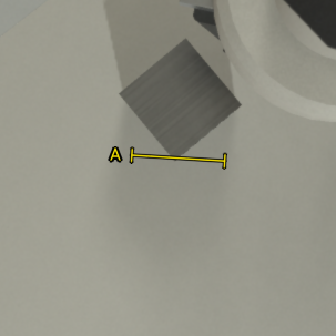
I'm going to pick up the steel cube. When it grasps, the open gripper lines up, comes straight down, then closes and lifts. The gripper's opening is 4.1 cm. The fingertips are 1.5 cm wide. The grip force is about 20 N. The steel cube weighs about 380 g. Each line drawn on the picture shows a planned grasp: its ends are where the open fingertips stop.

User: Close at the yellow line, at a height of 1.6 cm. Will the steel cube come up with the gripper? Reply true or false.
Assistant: false
